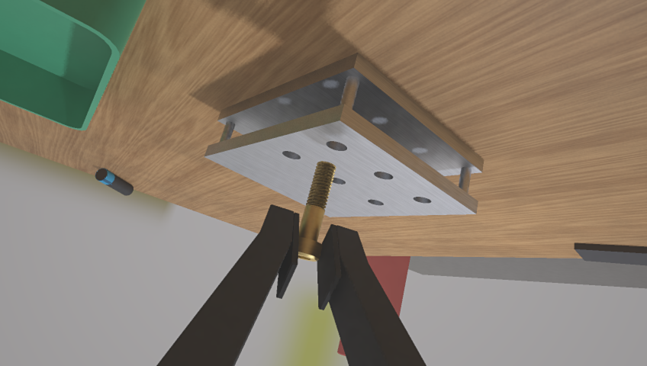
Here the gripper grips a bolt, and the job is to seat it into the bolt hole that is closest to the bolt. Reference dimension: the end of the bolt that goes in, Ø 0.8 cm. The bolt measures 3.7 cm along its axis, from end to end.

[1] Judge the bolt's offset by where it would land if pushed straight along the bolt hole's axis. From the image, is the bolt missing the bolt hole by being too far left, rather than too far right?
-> Yes
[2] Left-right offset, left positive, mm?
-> 2 mm
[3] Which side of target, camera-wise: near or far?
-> Far.
